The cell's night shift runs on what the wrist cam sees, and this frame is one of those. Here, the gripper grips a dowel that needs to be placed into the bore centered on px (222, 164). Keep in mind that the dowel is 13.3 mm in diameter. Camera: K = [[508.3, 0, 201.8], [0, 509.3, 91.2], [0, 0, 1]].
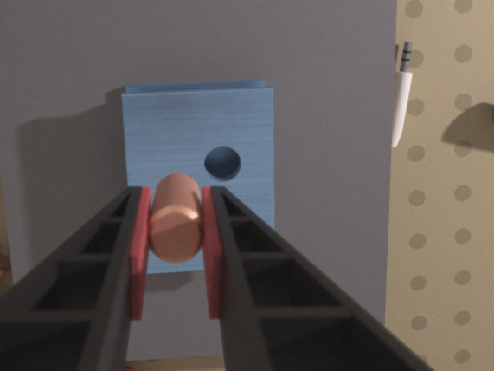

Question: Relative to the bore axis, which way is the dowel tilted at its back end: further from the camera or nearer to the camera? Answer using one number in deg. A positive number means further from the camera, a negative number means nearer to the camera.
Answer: -8

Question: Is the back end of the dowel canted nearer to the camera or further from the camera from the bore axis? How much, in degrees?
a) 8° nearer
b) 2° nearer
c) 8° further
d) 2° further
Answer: a

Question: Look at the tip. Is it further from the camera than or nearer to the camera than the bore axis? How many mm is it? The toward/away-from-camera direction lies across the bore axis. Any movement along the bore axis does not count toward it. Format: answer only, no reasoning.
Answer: 7.5 mm nearer

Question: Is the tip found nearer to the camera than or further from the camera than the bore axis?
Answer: nearer

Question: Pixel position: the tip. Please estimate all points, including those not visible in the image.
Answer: [177, 194]

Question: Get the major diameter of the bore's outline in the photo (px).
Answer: 37

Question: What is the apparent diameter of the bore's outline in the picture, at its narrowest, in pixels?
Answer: 35

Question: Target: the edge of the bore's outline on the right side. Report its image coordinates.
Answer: [240, 161]

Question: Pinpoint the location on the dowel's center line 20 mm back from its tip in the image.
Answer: [176, 214]

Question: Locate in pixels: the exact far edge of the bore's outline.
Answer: [224, 181]

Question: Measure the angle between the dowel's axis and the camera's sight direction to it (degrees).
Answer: 14

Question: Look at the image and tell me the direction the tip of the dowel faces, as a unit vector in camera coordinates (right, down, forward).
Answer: [-0.04, -0.05, 1.00]

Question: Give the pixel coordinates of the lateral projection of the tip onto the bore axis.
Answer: [234, 209]

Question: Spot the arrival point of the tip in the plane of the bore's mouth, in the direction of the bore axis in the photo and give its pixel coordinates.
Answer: [177, 151]
